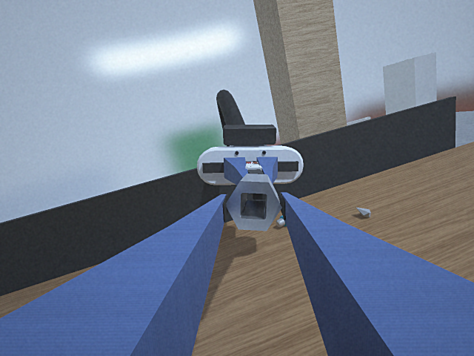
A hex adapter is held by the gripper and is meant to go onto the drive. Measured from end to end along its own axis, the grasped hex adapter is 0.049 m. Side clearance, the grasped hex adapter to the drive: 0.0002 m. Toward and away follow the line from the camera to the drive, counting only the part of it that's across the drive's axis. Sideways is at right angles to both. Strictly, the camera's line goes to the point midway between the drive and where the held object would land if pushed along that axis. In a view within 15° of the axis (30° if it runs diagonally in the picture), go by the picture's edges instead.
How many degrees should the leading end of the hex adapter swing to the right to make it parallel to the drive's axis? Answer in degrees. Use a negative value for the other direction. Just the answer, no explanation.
-4
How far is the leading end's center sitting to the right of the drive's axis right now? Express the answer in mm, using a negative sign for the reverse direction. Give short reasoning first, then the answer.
Leading end at (256, 191), drive at (261, 191)
Gap along the axis ≈ 4.2 mm
Pushed straight on, it lands at (255, 190)
Its miss has a component of 5.0 px to the left
Scale that way ≈ 1.39 px/mm
Offset = 5.0 / 1.39 = 3.6 mm
Final answer: -3.6
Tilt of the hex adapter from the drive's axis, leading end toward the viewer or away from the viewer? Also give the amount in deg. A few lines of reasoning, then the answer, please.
Leading end at (256, 191)
30 mm back along its center line: (254, 199)
If it were straight, that would be at (261, 204)
The difference has a component of 6.8 px toward the viewer
At about 1.66 px/mm, that's 6.8 / 1.66 = 4.1 mm
Its back end leans asin(4.1 / 30) = 8° that way, so its leading end points away from the viewer
Final answer: 8 degrees away
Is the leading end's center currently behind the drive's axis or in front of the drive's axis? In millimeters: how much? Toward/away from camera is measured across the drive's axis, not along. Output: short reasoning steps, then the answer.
Leading end at (256, 191), drive at (261, 191)
Gap along the axis ≈ 4.2 mm
Pushed straight on, it lands at (255, 190)
Its miss has a component of 3.1 px toward the viewer
Scale that way ≈ 1.34 px/mm
Offset = 3.1 / 1.34 = 2.3 mm
Final answer: 2.3 mm in front
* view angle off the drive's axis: 15 degrees
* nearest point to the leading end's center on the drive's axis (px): (262, 192)
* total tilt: 9 degrees
